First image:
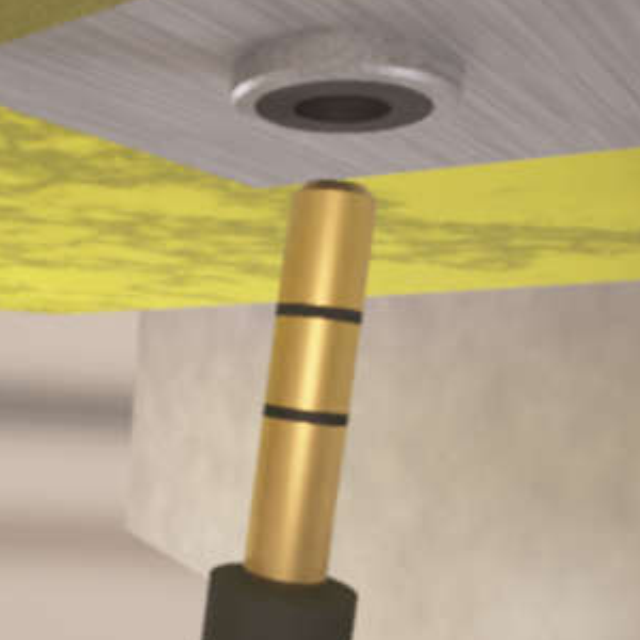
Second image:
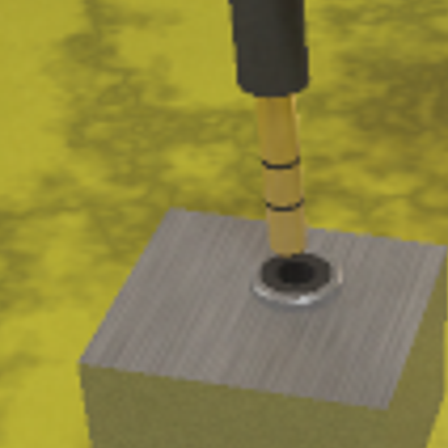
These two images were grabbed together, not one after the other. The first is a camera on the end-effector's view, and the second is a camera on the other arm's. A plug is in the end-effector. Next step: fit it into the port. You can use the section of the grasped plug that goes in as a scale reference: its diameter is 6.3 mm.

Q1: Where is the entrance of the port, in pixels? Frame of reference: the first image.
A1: (342, 109)

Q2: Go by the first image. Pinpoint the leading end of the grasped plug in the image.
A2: (335, 186)

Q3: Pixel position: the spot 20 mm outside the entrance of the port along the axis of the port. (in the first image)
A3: (321, 386)

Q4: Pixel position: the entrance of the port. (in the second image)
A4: (296, 273)

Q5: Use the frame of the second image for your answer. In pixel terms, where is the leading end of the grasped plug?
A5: (289, 249)

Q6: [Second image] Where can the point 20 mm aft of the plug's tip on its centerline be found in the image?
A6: (279, 140)

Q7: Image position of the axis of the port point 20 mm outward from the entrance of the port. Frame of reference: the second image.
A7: (291, 169)

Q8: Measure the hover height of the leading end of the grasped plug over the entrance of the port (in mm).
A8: 5

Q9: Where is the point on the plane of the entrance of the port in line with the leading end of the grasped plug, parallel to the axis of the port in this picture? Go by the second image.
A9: (290, 276)

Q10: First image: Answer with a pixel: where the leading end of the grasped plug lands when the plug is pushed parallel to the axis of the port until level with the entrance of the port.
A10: (341, 114)

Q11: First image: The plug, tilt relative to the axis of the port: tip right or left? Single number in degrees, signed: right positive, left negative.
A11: 3.3

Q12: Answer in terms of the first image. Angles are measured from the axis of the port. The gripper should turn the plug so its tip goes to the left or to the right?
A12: So the tip goes to the left.

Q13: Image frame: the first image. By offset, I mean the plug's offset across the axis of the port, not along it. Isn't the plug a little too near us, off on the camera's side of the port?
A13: No

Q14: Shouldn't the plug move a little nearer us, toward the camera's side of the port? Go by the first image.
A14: Yes

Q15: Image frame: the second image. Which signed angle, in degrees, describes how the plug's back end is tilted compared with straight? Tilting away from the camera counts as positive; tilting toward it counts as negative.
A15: +2.7°

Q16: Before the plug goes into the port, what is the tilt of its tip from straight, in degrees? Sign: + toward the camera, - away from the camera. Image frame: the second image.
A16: +2.7°
